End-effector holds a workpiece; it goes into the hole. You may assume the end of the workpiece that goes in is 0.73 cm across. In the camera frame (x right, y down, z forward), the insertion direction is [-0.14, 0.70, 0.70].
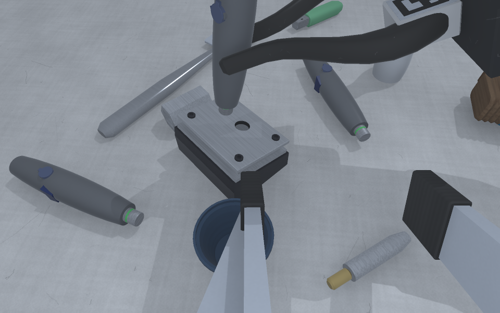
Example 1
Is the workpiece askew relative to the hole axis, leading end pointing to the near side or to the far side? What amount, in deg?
9° to the far side
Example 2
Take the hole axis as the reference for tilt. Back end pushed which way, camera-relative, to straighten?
Away from the camera.
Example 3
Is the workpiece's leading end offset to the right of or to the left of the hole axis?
left
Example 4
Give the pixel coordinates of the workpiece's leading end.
[225, 110]
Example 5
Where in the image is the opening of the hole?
[242, 125]
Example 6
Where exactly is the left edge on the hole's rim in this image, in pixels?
[235, 124]
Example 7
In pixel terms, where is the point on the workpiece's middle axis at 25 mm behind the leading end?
[229, 71]
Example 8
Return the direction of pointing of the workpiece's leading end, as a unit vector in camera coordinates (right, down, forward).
[-0.13, 0.57, 0.81]
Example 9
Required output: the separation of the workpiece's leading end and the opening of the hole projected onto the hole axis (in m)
0.0103
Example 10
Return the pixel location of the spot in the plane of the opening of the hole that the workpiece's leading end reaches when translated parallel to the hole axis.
[224, 125]
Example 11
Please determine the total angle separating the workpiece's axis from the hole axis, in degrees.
9
